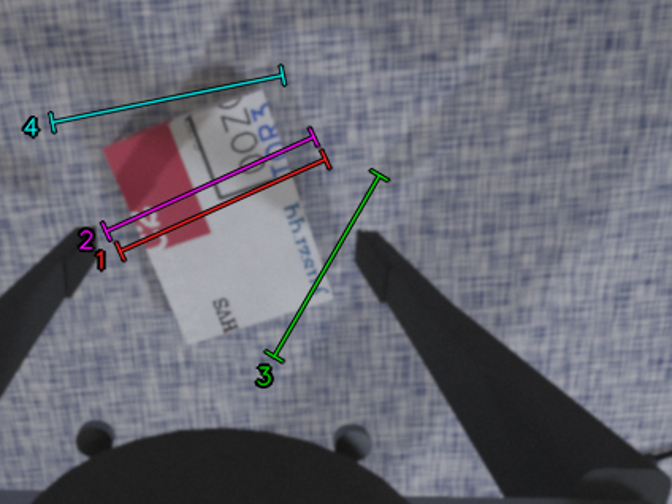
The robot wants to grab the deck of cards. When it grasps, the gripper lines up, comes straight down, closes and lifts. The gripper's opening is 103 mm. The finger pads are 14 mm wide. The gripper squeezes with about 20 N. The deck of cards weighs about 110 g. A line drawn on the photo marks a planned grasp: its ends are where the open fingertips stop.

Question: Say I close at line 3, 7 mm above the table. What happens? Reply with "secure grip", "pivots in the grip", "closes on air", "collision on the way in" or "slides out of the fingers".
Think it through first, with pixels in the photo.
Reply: Open fingertips: (274, 356) and (379, 175)
Way in: clear.
The fingers overlap it by 13 mm from their tips.
They meet a corner or a slope.
That's too steep for friction to hold.
Answer: slides out of the fingers
